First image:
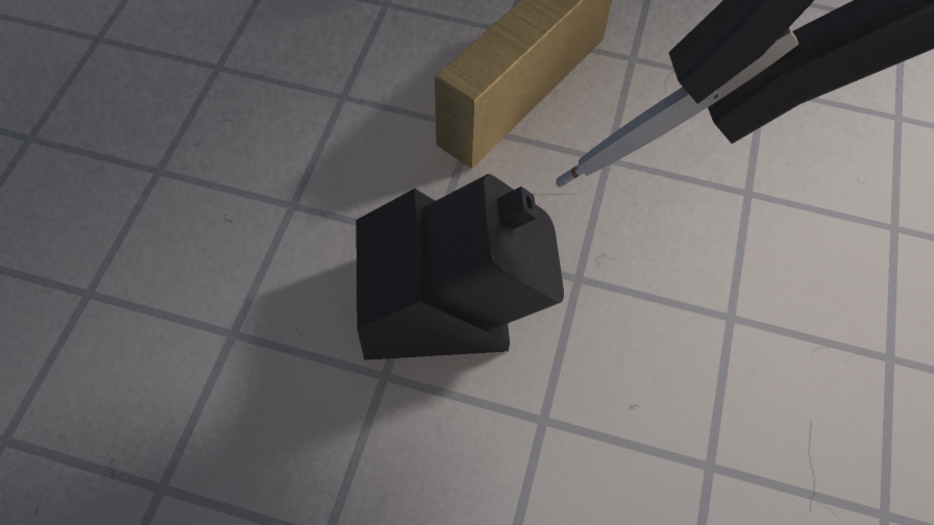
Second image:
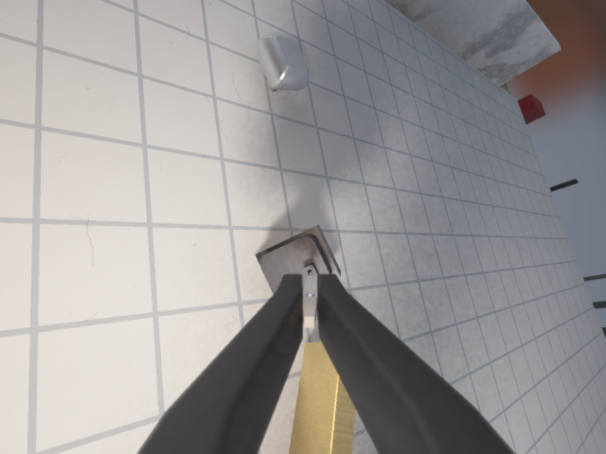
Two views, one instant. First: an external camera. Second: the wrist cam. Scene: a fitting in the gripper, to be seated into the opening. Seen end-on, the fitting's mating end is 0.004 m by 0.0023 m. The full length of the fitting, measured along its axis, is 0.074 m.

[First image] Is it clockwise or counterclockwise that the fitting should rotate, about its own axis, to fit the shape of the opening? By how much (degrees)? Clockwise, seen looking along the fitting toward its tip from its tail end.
Unclear from this view: somewhere between 6.0° counterclockwise and 42.0° counterclockwise. A closer look or another angle would help.
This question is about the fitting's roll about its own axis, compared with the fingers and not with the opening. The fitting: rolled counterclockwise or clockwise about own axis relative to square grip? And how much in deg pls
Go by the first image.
Can't tell exactly from this view: probably between 11.0° clockwise and 25.0° counterclockwise. A closer look or another angle would help.
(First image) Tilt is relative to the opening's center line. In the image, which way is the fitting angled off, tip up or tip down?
Tip down
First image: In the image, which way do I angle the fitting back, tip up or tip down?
Tip up
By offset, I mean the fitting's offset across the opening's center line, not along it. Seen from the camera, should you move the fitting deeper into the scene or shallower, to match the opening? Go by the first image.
Deeper
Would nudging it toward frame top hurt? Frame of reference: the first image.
Yes
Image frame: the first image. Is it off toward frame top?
Yes
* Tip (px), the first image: x=558, y=183
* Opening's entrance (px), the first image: x=529, y=202
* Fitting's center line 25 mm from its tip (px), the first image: x=629, y=138
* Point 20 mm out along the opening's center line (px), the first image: x=585, y=175
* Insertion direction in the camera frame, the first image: [-0.78, 0.35, 0.52]
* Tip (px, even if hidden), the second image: x=311, y=275
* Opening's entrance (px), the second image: x=310, y=272
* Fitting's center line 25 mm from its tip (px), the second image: x=310, y=286
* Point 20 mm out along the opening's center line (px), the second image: x=306, y=278
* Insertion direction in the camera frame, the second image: [0.12, -0.05, 0.99]
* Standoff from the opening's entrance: 12 mm
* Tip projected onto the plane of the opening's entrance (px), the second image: x=313, y=271
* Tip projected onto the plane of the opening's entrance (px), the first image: x=525, y=199
